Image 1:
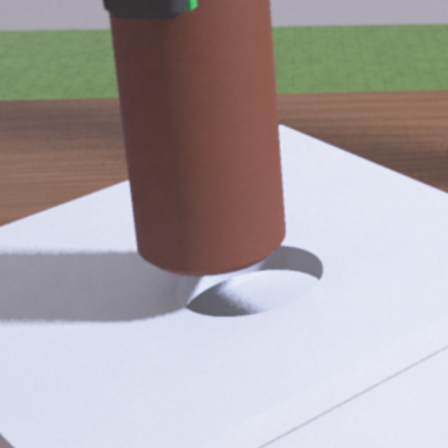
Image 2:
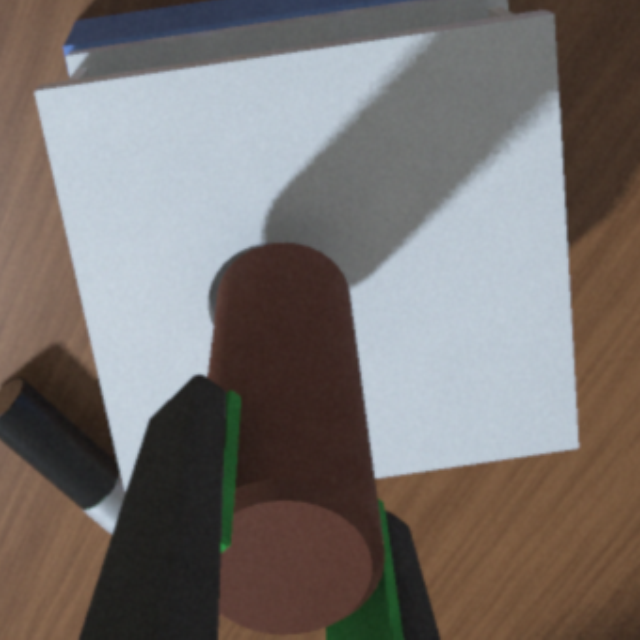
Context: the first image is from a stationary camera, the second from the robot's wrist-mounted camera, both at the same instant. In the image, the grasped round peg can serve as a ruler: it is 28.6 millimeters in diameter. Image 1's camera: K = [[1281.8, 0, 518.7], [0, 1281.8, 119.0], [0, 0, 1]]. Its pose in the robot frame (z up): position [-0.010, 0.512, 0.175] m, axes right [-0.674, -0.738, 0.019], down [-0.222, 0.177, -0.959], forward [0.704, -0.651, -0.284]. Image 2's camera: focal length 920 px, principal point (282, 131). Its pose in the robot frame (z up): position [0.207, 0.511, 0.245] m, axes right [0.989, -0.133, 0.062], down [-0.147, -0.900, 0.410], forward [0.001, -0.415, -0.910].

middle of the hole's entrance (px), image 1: (250, 279)
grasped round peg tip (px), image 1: (213, 246)
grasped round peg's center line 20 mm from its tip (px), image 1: (204, 152)
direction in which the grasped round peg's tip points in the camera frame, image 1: [0.00, 0.93, 0.37]
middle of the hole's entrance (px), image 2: (272, 302)
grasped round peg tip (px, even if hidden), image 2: (283, 297)
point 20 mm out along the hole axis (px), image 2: (275, 347)
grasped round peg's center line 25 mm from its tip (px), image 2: (284, 365)
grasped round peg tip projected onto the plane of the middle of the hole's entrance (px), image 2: (282, 280)
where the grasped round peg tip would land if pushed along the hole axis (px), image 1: (220, 284)

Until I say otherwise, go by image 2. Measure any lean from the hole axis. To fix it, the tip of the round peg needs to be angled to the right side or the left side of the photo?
It needs to be angled to the left side.

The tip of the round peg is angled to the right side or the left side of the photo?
It is angled to the right side.

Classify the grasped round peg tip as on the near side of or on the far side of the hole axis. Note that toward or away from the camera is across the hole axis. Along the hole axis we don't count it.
near side

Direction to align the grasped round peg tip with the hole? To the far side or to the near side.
far side

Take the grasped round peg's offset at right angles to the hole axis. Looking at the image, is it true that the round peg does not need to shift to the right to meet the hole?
Yes

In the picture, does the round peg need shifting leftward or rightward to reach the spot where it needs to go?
It needs shifting leftward.

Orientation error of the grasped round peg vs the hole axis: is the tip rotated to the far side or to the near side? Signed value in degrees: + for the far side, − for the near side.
-4

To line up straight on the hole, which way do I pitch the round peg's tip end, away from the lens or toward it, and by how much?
Away from the lens, 4°
